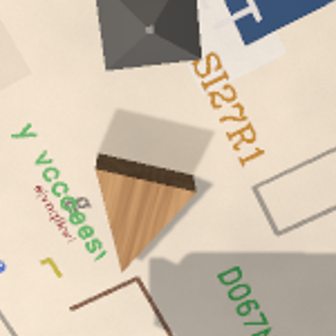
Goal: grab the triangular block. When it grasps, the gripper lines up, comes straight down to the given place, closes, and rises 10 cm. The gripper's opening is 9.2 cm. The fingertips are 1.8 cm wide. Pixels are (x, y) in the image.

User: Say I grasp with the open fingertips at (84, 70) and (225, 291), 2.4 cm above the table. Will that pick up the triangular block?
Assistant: No
